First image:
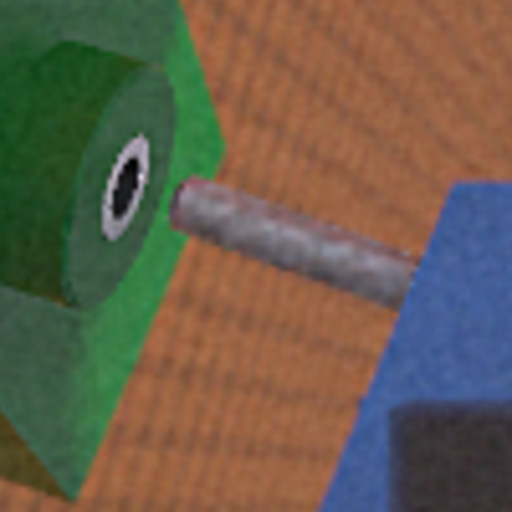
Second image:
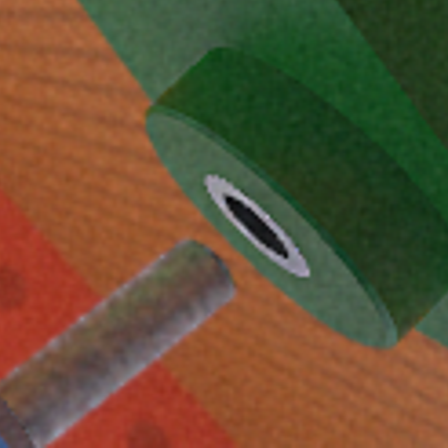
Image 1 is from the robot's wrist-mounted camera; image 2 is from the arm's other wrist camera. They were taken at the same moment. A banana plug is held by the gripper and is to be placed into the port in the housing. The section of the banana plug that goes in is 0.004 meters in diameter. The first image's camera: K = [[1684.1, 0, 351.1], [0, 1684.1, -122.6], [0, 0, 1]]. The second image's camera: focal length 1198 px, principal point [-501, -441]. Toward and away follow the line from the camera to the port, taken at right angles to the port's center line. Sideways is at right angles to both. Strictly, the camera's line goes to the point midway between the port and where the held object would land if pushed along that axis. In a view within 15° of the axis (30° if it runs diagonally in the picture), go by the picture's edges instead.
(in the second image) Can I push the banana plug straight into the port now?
No. Tilt the banana plug's rear end 4.2 deg toward the bottom of the picture and 4.7 deg to the far side, pivoting on its tip. Then push it straight in.
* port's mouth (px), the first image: [125, 187]
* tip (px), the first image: [175, 199]
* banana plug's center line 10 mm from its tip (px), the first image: [310, 248]
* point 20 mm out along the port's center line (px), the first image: [395, 268]
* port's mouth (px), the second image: [255, 224]
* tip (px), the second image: [215, 262]
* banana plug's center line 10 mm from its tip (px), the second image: [100, 351]
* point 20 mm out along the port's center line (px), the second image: [41, 431]
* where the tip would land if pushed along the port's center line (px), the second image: [254, 224]
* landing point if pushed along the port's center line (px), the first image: [126, 184]
